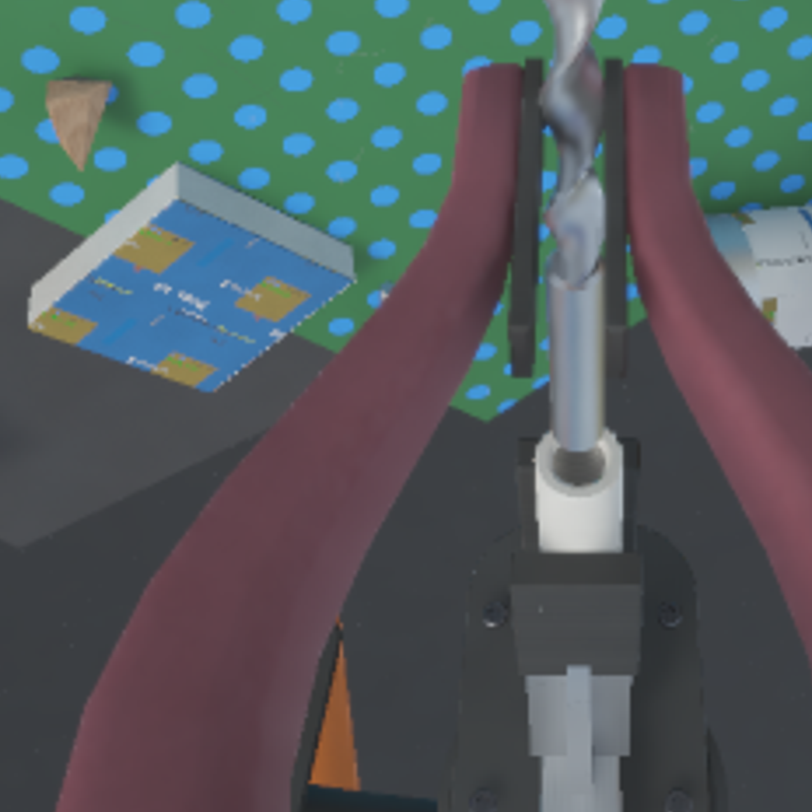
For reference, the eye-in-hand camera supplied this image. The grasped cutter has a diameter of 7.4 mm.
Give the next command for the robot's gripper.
It's lined up and straight, so slide it straight in.
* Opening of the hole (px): [579, 458]
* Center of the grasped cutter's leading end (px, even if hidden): [577, 430]
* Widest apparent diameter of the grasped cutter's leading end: 42 px
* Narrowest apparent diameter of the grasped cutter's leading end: 37 px
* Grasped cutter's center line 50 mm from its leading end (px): [573, 194]
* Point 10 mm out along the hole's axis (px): [578, 420]
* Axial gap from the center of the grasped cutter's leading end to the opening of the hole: 0.0074 m
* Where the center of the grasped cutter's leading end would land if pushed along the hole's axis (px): [578, 458]
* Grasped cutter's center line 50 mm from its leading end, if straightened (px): [573, 194]
